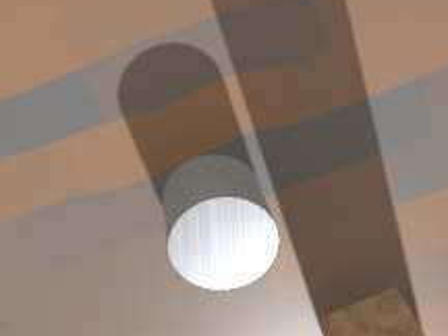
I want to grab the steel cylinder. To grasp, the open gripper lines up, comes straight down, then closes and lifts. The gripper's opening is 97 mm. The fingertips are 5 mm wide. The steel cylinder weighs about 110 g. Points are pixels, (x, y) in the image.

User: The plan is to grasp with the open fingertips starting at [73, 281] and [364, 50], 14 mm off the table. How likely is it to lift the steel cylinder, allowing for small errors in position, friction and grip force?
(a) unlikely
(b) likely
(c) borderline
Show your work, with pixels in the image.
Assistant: Way in: clear.
The fingers overlap it by 9 mm from their tips.
They only catch its edge, so the first finger pushes it aside.
Answer: a
